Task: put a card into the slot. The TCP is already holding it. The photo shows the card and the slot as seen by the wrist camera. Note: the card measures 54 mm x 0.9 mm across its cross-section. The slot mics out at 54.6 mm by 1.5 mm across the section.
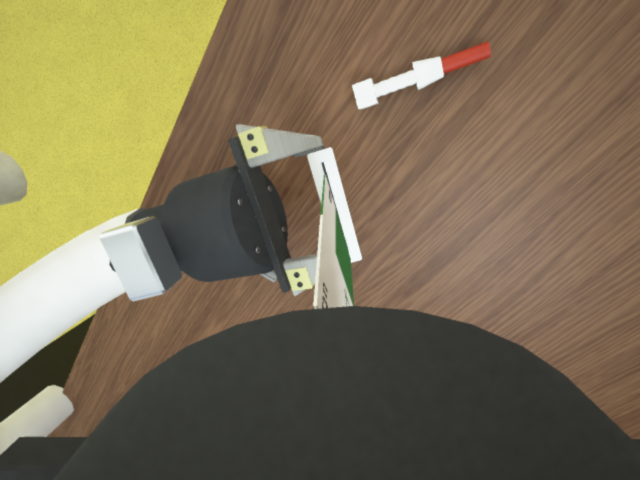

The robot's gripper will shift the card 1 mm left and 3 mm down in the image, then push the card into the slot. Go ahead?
No. That move goes the wrong way. Swing the card's back end 18° up in the image, pivoting on its tip. Move the card 1 mm left and 3 mm up in the image. Then guide it straight in.
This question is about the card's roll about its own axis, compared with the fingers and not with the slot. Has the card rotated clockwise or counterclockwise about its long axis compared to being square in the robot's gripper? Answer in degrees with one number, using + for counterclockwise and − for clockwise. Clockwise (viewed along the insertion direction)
15
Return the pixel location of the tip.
[338, 220]
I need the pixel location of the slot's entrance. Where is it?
[335, 209]
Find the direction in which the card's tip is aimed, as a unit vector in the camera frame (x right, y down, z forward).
[0.03, -0.56, 0.83]
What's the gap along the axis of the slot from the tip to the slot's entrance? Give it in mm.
Unclear when looking along the axis: about 0 to 17 mm. A look from the side would help.
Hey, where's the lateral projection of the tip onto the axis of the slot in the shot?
[336, 214]
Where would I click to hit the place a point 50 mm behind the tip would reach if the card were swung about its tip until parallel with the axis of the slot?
[343, 249]
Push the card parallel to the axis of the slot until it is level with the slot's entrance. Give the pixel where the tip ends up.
[337, 214]
